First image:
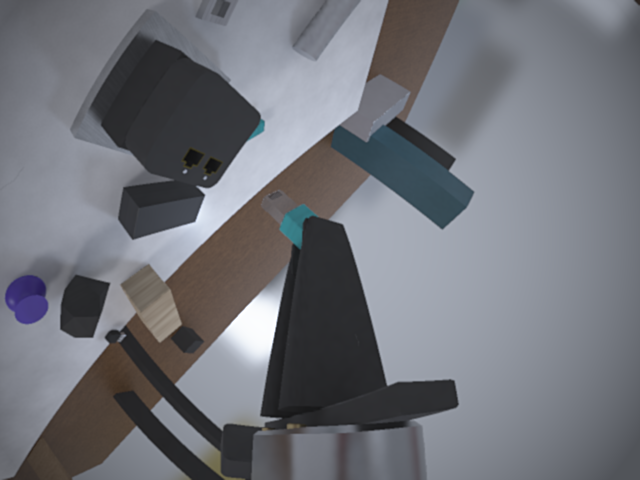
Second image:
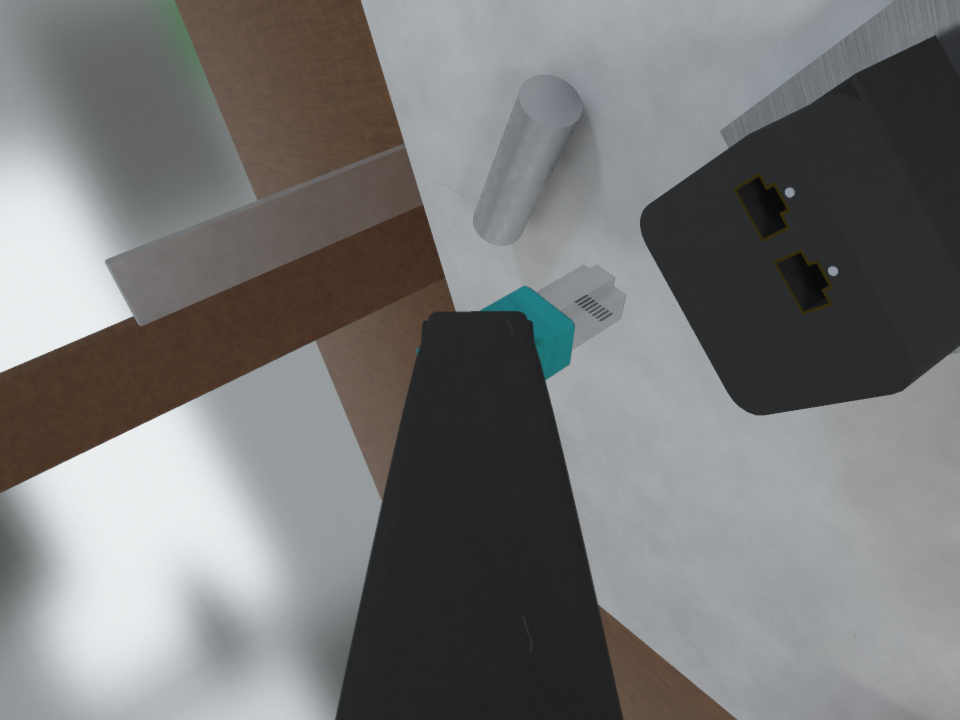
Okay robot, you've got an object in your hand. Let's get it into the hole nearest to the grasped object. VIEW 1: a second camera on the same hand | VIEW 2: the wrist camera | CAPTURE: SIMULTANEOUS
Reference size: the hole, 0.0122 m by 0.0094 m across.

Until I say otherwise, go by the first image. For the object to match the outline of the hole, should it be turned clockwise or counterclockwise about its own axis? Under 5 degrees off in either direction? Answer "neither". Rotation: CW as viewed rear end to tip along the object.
Clockwise
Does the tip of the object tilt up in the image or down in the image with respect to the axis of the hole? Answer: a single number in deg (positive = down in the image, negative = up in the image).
-3
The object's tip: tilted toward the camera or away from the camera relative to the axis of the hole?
Away
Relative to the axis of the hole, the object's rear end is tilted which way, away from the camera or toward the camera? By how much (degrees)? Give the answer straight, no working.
Toward, 2 degrees
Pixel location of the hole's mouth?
[213, 165]
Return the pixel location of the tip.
[270, 197]
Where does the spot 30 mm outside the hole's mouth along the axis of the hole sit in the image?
[248, 194]
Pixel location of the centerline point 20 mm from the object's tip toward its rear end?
[298, 222]
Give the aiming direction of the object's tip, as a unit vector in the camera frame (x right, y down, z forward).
[-0.73, -0.65, 0.21]
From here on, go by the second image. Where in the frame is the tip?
[603, 291]
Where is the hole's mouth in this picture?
[761, 208]
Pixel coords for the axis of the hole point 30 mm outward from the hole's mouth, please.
[661, 263]
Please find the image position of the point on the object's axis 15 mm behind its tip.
[548, 324]
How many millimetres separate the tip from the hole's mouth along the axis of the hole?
41 mm
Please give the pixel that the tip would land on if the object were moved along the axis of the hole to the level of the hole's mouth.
[741, 215]
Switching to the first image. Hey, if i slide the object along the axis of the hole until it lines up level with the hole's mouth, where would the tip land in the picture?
[219, 156]
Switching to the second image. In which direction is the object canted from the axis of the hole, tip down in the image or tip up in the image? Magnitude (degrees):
Up, 2 degrees
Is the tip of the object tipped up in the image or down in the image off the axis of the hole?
Up
